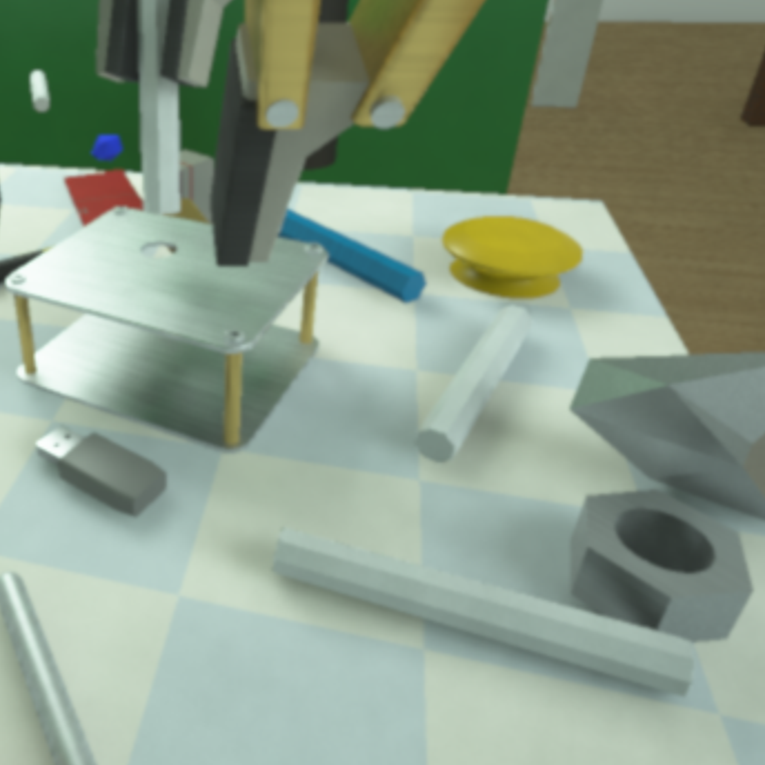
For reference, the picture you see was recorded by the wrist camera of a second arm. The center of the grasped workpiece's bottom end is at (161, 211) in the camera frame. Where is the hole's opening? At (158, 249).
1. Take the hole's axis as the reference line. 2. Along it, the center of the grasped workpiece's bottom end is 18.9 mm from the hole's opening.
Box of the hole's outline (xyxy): [139, 241, 177, 257]
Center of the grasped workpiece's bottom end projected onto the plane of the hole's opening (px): (162, 261)
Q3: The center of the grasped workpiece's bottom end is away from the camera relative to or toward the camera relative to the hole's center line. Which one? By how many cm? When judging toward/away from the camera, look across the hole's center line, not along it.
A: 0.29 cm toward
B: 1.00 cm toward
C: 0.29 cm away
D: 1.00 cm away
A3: B
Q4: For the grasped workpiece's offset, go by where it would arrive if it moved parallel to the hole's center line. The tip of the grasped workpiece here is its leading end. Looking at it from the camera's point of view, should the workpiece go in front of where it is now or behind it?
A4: behind
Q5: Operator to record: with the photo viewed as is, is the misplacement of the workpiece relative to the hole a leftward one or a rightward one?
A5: Rightward
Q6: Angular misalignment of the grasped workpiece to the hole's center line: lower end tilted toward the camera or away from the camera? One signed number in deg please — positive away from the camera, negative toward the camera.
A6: -15
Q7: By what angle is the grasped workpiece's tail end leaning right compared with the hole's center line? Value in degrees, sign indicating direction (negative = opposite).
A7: 0
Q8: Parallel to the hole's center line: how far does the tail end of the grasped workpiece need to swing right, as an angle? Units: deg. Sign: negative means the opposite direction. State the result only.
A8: 0
